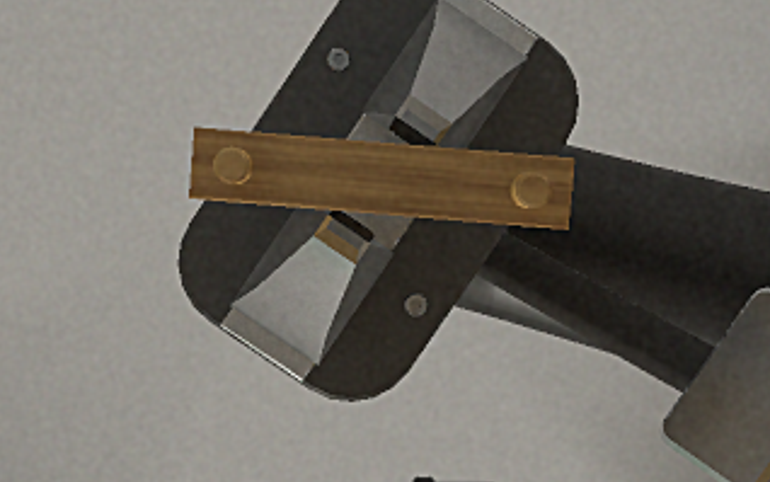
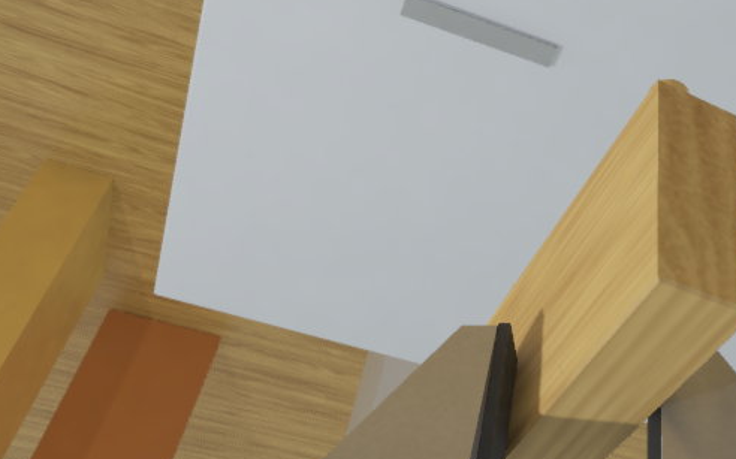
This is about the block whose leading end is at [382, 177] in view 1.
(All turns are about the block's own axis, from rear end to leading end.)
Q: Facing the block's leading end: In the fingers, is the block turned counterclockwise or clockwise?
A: Counterclockwise

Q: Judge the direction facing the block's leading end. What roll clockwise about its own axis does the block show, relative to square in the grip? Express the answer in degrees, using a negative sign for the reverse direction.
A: -30

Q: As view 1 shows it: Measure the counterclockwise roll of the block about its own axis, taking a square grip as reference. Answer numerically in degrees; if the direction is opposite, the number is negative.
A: 30

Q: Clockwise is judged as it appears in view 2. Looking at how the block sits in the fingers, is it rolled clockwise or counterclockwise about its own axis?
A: Clockwise
